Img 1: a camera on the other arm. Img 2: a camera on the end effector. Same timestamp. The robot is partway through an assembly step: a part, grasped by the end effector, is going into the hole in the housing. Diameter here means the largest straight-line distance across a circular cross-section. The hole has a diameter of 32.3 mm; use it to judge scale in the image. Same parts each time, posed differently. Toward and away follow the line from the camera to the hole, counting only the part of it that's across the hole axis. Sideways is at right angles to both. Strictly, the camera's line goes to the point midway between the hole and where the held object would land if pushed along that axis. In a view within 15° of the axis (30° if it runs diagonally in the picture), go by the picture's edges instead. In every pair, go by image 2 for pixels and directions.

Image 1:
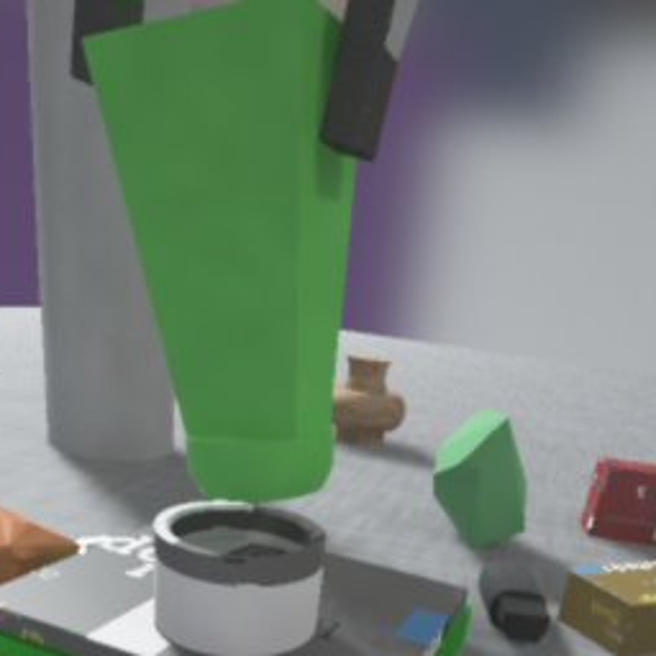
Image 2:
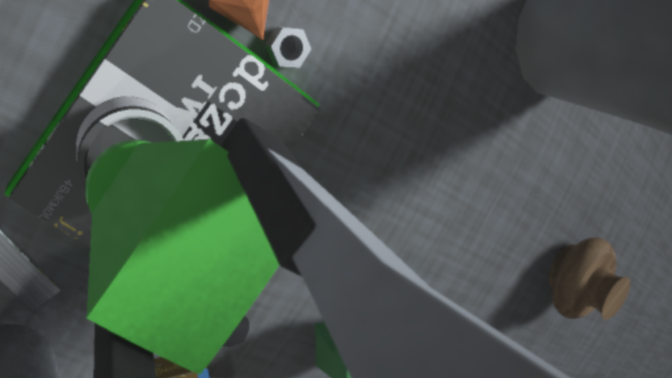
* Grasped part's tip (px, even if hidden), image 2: (131, 184)

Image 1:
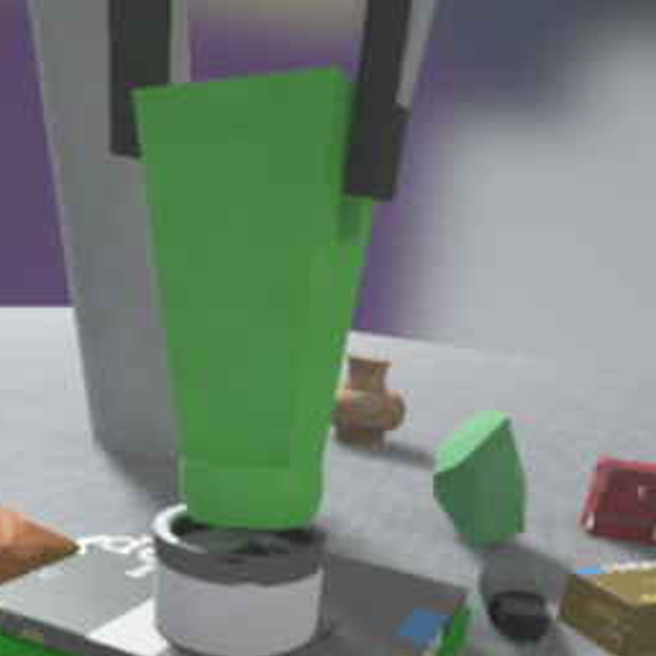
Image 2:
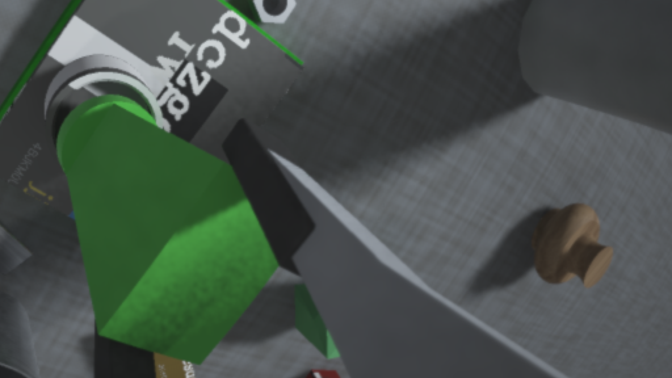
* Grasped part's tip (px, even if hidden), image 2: (101, 137)

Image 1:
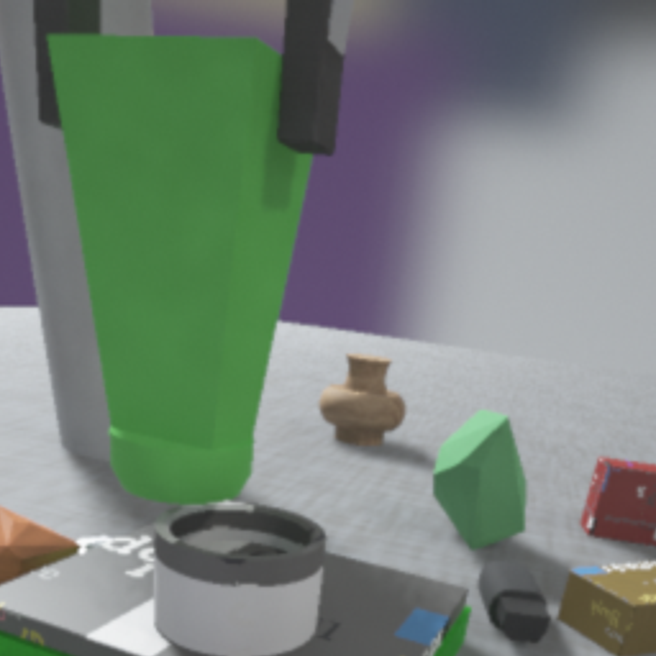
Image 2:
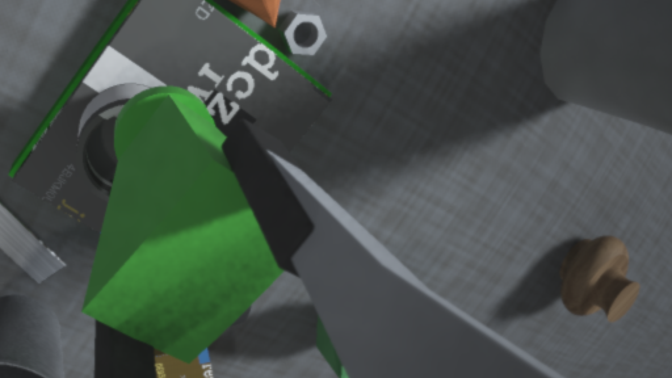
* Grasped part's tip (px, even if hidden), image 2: (162, 127)

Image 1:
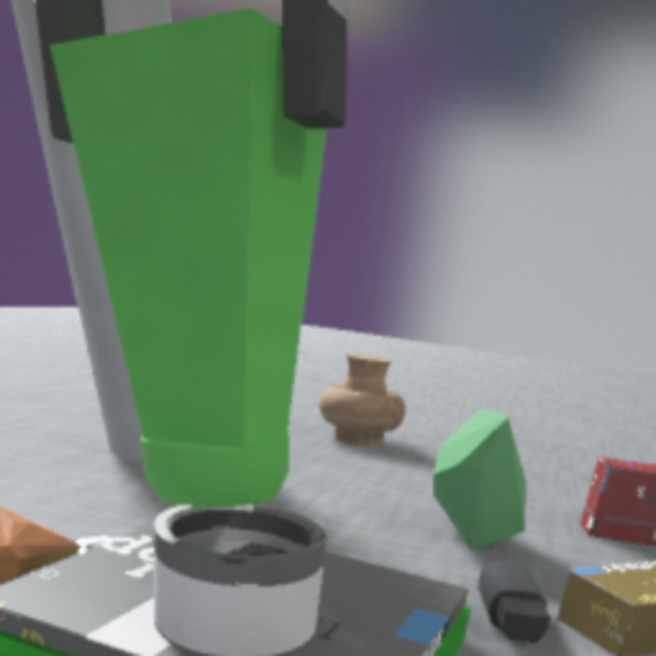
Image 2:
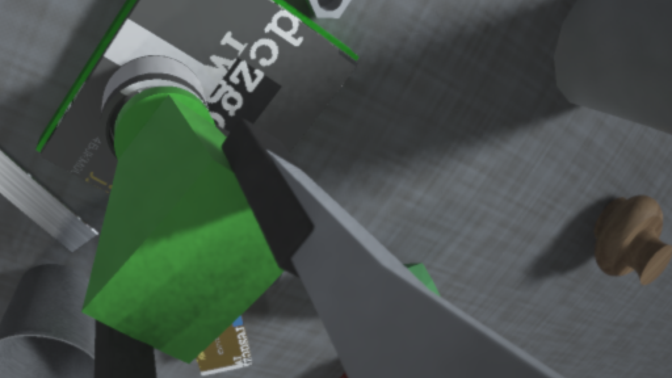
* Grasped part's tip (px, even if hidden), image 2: (162, 127)

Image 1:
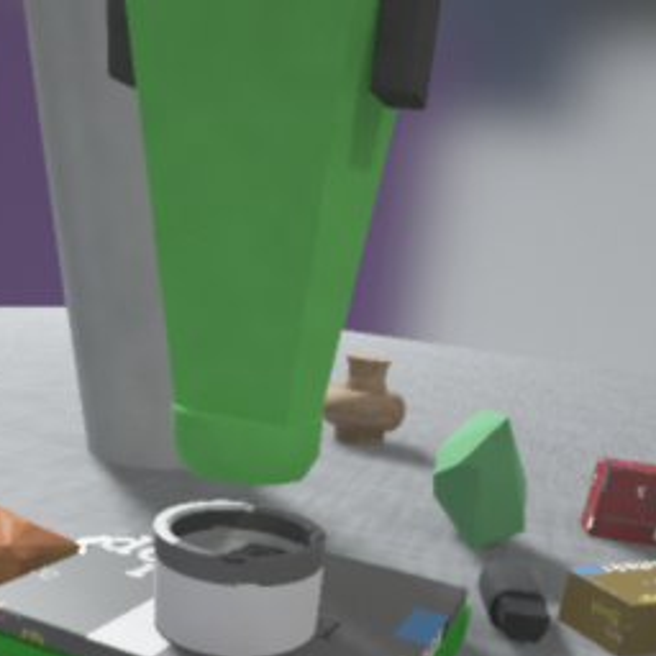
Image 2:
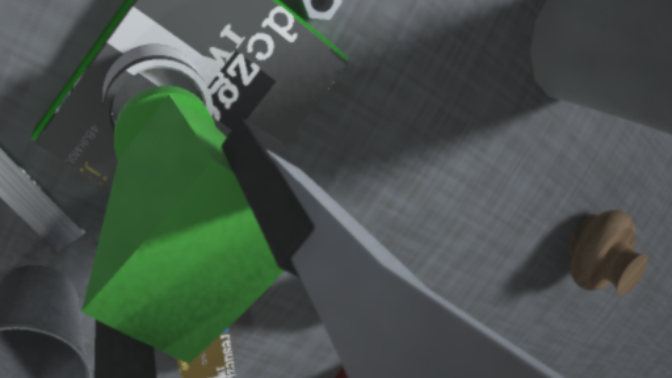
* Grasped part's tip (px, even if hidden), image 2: (162, 127)

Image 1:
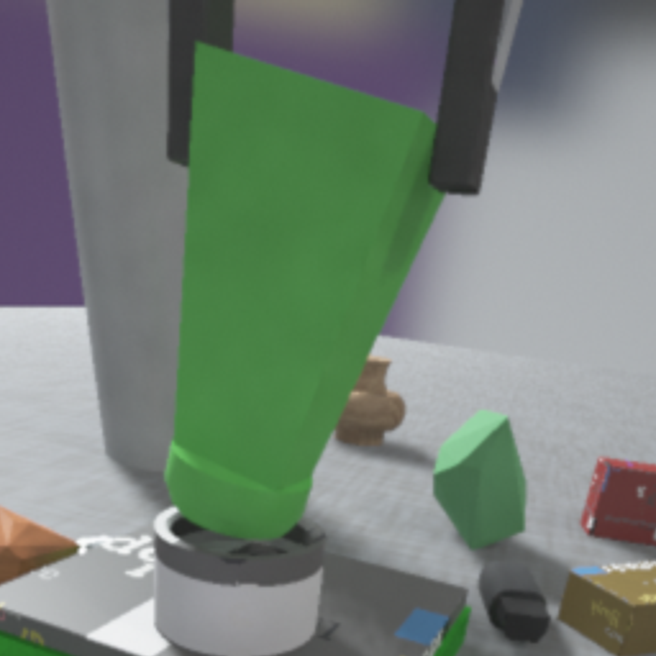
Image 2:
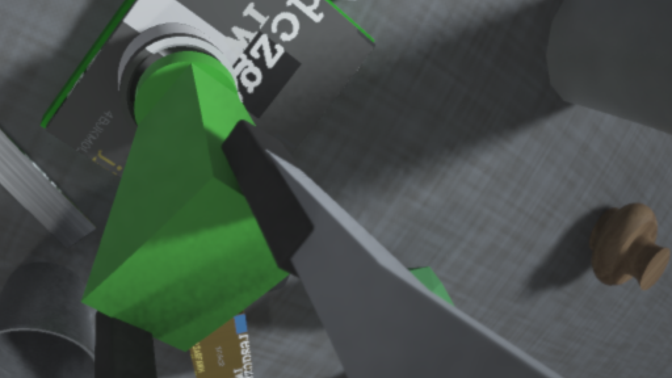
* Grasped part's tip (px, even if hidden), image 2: (185, 91)
